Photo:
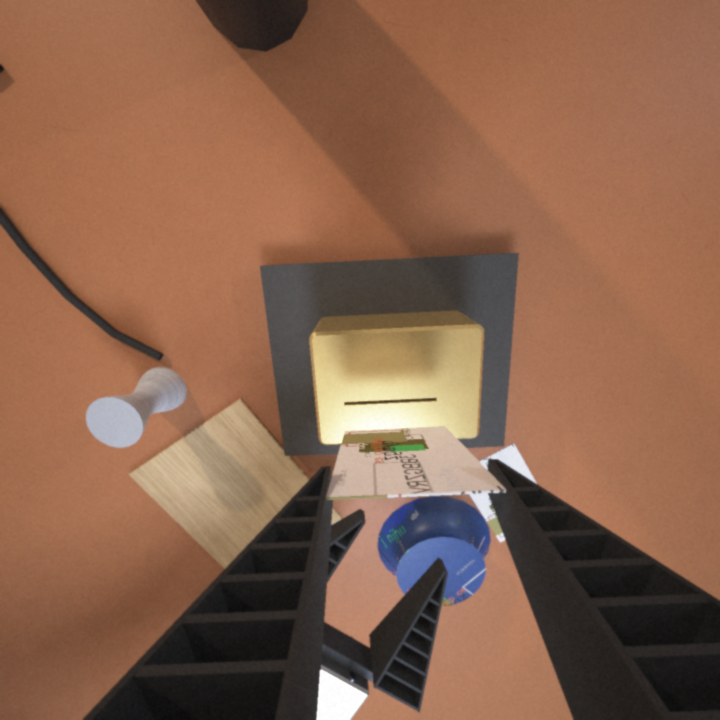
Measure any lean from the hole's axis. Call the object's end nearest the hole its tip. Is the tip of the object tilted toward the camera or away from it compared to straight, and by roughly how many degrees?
Away from the camera, 15°
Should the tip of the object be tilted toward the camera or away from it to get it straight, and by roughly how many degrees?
Toward the camera, 15°
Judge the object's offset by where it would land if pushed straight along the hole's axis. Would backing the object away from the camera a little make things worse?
Yes
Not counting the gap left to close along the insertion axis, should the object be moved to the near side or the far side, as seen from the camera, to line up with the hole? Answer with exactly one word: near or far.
near
